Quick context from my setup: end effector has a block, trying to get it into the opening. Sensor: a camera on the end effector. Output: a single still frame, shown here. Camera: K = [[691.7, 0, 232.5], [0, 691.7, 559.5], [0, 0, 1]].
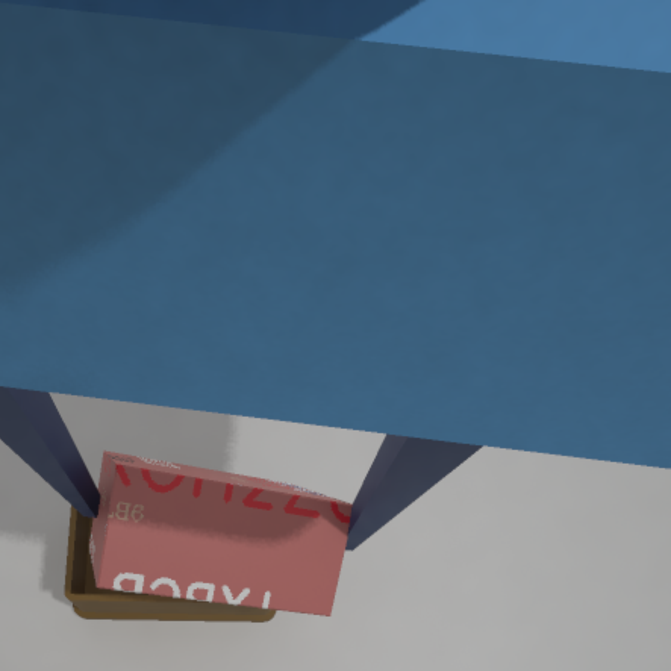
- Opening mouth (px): (171, 545)
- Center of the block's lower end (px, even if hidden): (192, 514)
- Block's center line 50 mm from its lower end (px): (229, 544)
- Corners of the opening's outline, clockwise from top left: (78, 495), (268, 498), (268, 597), (70, 594)
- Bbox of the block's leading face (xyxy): [90, 452, 289, 570]
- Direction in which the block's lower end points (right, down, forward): [-0.23, -0.21, 0.95]
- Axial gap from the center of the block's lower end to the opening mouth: 14.1 mm
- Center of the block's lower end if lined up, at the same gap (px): (167, 533)
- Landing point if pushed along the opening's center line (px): (194, 527)
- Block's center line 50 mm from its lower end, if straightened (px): (180, 448)
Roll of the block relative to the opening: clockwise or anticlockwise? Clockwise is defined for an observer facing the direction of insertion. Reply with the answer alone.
Clockwise
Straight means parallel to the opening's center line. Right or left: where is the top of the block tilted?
right
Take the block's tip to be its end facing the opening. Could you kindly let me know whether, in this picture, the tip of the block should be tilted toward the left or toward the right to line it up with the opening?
The tip should be tilted toward the right.
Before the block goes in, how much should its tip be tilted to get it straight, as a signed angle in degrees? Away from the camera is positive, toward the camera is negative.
-29°
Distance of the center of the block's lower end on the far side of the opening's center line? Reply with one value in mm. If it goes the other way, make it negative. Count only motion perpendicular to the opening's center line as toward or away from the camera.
4.0
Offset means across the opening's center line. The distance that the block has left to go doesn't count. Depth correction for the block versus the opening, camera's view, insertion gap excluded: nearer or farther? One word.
nearer
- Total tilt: 30°
